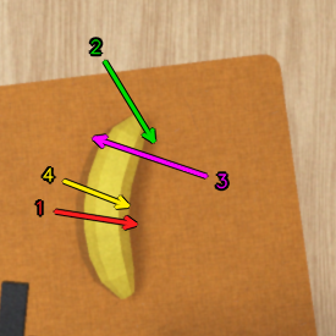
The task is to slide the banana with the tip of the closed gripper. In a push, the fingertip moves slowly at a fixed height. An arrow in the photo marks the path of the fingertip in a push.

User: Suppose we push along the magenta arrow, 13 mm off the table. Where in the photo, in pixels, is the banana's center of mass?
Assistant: (113, 204)

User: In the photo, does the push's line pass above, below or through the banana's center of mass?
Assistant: Above it

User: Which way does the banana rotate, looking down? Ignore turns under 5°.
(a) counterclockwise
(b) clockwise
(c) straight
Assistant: a
